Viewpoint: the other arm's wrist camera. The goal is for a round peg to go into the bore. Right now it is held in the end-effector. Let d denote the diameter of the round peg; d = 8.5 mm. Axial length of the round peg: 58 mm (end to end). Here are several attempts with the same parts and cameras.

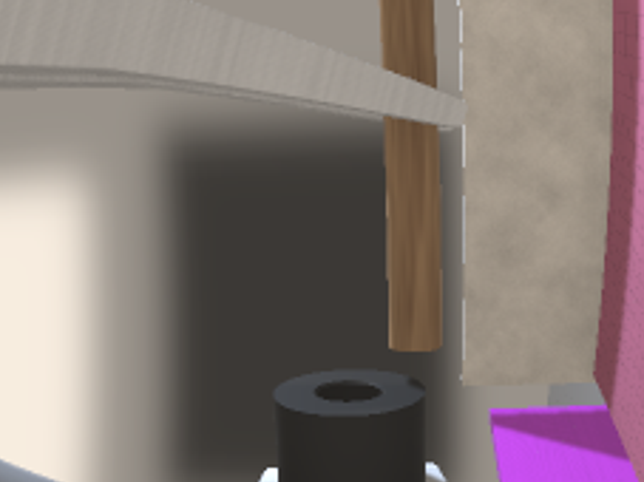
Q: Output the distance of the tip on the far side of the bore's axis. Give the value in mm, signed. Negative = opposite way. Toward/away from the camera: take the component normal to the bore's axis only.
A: 7
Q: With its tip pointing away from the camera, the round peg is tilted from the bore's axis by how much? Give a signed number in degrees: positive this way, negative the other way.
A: 0
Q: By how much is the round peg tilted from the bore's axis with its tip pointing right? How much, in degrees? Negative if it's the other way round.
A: 0
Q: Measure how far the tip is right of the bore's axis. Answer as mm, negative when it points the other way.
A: 10
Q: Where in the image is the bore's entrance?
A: (349,390)

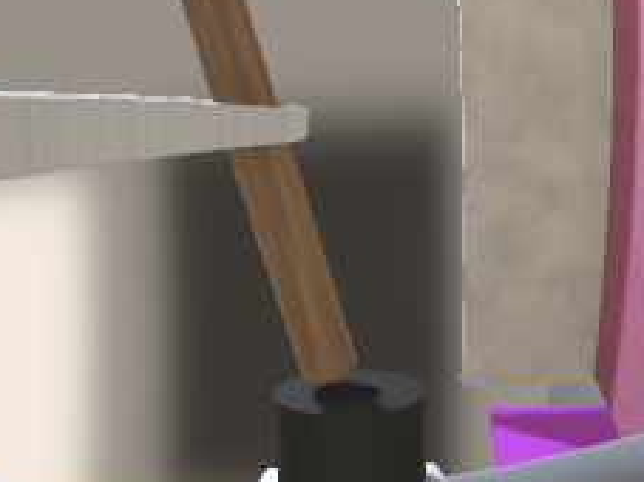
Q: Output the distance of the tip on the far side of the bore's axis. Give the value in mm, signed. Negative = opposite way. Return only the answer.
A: 0
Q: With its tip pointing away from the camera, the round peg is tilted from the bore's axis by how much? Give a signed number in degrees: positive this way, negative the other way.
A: 7
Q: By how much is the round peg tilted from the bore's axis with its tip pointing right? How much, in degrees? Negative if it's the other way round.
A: 15
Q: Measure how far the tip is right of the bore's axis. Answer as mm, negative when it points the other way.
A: -3
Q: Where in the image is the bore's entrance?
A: (349,390)

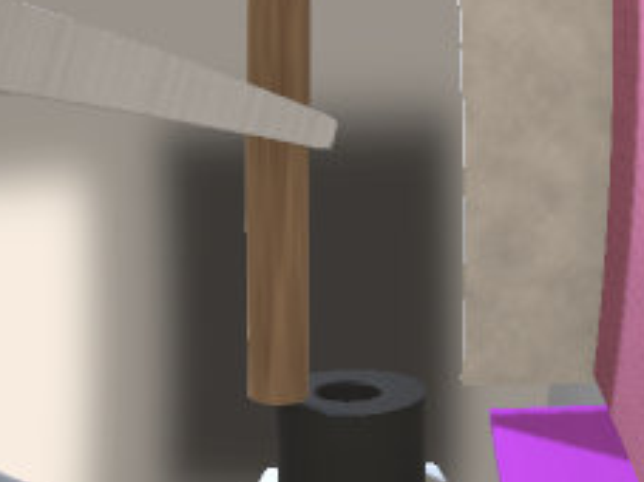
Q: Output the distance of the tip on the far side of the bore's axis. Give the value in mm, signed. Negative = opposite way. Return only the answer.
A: -8
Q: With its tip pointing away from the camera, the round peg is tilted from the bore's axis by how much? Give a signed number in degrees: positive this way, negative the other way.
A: 1
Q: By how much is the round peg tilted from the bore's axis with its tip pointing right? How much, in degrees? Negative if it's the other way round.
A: -2
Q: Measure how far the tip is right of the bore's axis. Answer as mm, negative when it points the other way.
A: -10
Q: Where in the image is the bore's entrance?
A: (349,390)

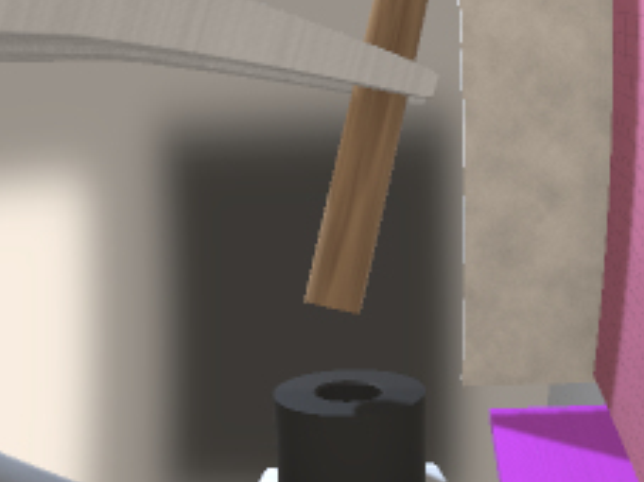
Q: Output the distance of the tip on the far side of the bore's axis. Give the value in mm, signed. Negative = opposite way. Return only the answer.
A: 0
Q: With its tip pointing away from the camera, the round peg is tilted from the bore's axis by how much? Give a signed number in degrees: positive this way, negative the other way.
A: -10
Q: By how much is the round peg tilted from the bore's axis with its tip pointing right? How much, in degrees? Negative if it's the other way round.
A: -14
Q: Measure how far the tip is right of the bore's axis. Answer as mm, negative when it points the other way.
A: -2
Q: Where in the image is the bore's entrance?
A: (349,390)

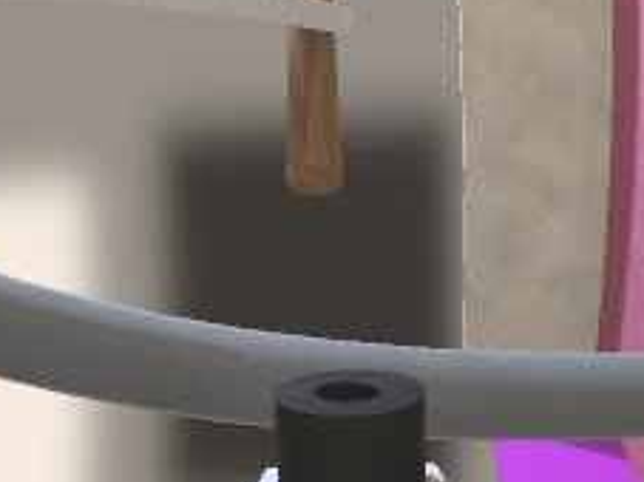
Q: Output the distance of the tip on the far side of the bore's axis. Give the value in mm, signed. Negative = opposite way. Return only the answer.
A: 7
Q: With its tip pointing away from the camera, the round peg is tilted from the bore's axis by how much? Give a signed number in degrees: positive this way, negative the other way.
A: -34
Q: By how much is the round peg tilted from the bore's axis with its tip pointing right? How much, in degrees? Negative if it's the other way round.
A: 0
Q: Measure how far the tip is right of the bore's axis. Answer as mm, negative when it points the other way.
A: -4
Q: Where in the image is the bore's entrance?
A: (349,390)

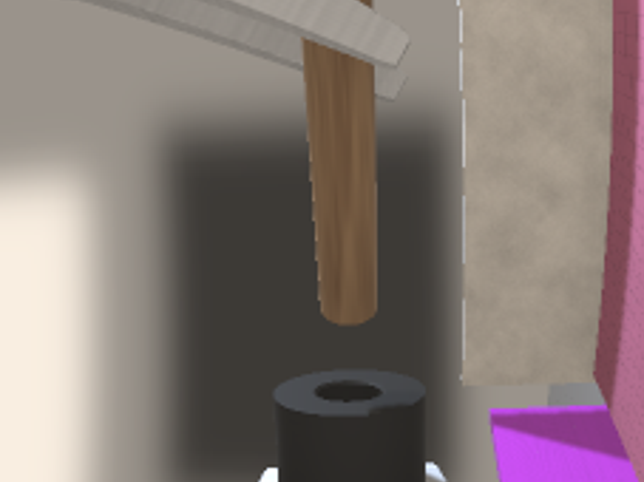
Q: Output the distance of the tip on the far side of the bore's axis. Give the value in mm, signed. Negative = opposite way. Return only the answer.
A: 0
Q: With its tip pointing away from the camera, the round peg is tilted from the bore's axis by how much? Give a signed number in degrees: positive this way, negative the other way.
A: 30
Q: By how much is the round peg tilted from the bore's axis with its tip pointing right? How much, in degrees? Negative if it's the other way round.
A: 1
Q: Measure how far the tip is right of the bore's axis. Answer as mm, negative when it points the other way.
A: 0
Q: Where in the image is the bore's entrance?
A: (349,390)

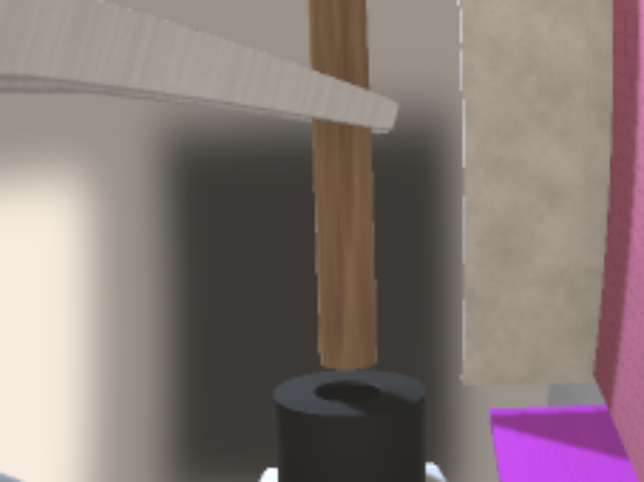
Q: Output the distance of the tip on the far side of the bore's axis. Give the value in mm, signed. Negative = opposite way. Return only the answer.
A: 0
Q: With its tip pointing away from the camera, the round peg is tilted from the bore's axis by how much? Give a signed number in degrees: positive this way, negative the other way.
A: 0
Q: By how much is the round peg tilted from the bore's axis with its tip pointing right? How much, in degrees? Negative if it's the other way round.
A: 0
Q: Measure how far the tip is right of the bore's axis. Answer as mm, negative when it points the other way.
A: 0
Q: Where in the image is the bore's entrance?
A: (349,390)

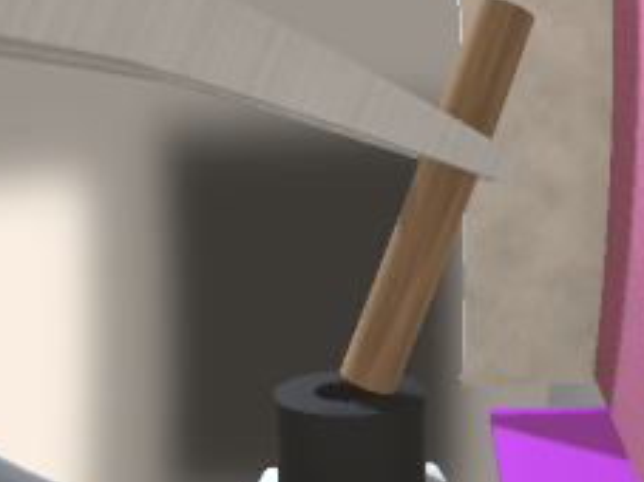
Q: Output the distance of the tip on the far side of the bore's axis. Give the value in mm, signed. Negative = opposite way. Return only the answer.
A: -2
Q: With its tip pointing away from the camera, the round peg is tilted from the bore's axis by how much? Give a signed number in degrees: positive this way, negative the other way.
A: 1
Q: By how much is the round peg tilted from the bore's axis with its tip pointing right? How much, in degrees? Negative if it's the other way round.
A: -22
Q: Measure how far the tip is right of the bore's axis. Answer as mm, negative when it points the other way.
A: 3
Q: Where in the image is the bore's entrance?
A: (349,390)
